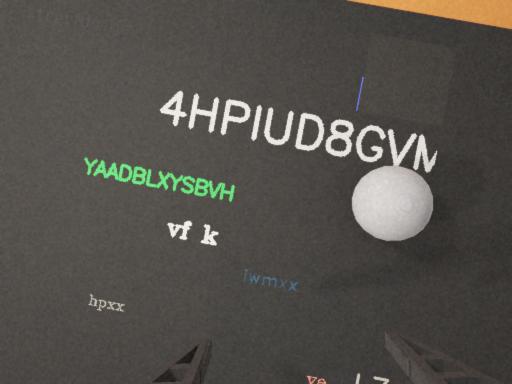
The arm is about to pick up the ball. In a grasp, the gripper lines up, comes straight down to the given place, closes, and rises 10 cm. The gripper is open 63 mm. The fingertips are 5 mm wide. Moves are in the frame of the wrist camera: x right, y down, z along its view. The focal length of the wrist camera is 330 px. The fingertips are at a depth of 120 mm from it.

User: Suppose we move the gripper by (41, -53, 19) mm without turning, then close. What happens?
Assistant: It's held firmly, and lifts cleanly.

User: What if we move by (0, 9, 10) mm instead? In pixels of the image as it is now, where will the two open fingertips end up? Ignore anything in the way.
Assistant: (215, 358) and (375, 352)
